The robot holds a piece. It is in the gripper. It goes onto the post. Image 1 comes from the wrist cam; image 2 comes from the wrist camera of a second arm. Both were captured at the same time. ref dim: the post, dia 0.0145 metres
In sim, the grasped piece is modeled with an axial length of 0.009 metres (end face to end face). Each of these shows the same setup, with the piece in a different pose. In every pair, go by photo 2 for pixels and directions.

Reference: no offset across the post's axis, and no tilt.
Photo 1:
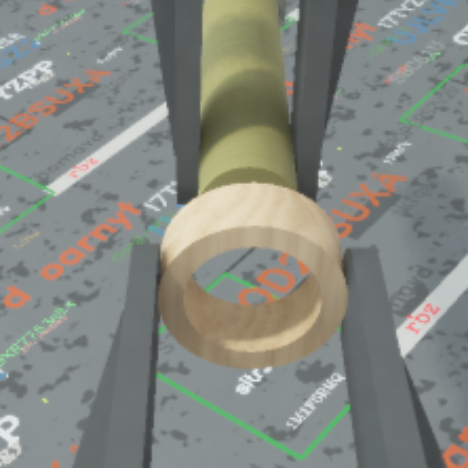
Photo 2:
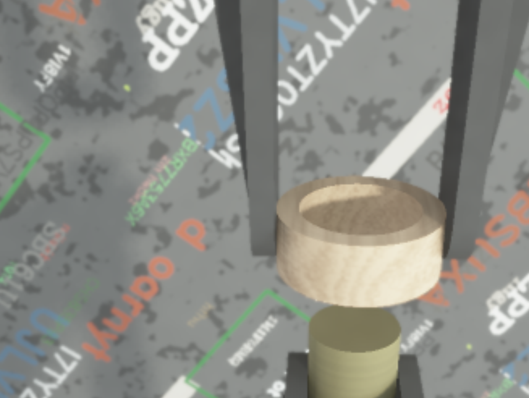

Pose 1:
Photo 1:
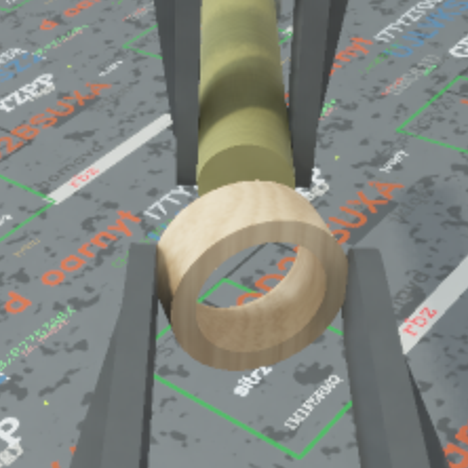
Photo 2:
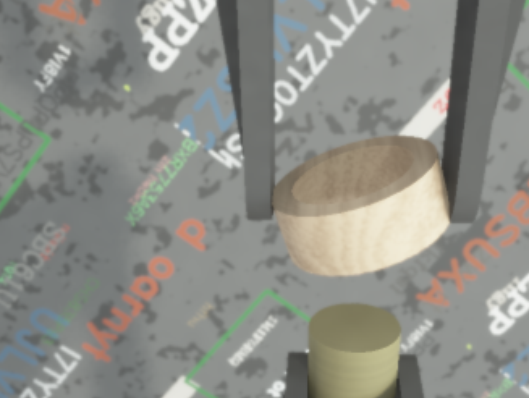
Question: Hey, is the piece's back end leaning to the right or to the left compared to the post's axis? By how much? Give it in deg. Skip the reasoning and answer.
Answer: left, 18 degrees
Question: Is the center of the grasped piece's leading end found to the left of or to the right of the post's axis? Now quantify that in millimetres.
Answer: right, 1 mm

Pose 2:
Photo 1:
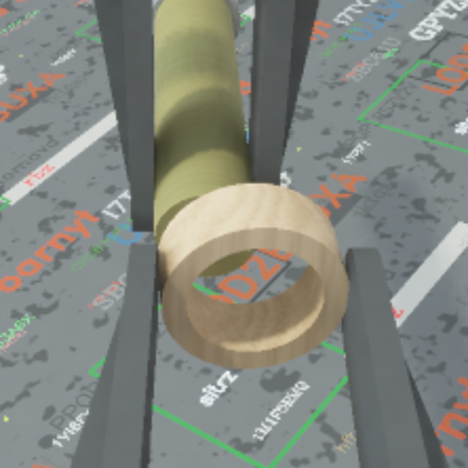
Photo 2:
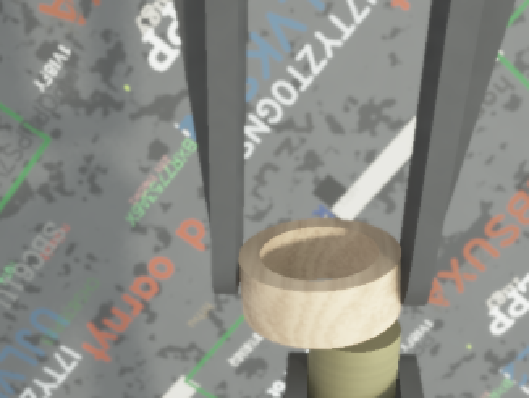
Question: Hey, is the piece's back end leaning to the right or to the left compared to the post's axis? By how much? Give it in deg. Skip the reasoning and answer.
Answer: left, 3 degrees
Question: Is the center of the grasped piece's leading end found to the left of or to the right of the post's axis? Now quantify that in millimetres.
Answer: left, 5 mm

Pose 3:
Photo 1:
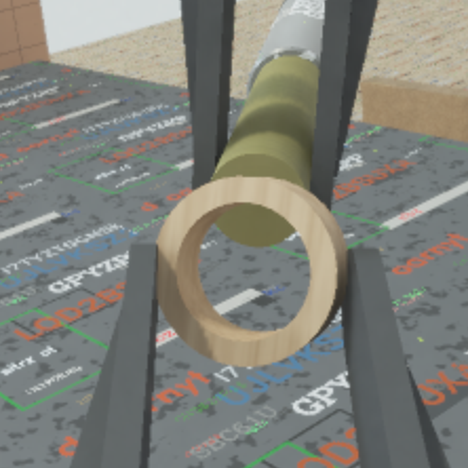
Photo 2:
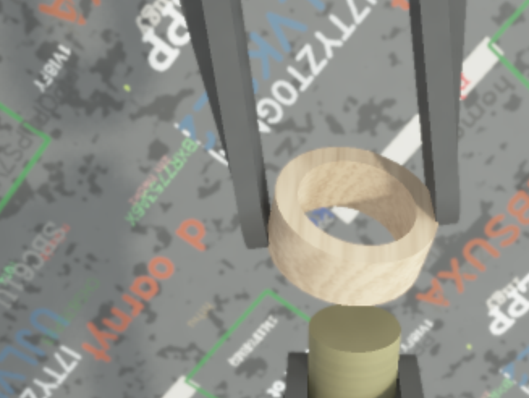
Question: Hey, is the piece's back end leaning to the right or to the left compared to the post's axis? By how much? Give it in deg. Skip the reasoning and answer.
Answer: right, 11 degrees
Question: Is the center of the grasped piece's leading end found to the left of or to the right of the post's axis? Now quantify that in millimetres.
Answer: left, 2 mm

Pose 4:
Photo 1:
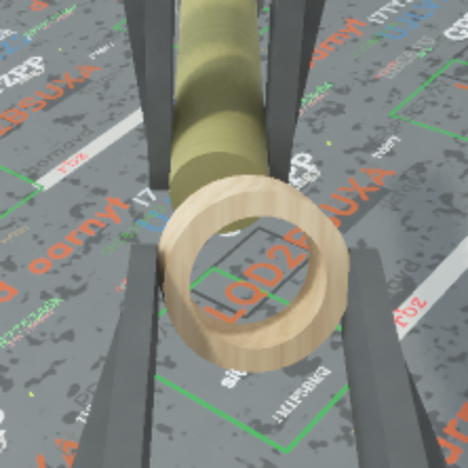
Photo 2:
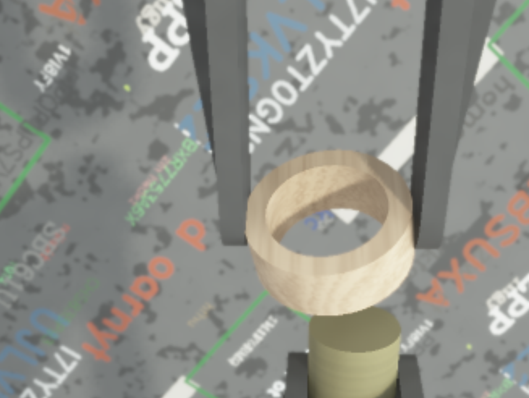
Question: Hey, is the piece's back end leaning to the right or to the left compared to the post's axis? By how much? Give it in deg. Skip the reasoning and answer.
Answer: left, 7 degrees
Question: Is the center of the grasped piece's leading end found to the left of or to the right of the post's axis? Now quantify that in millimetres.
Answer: left, 4 mm

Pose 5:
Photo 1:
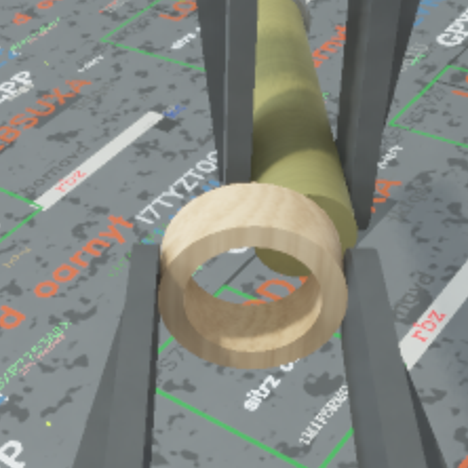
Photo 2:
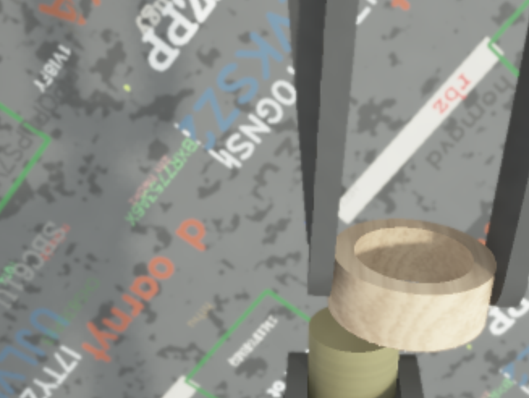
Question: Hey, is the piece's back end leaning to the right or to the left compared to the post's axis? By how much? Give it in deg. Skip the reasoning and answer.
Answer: right, 3 degrees
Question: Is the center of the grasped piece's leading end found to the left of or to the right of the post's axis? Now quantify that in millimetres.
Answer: right, 8 mm
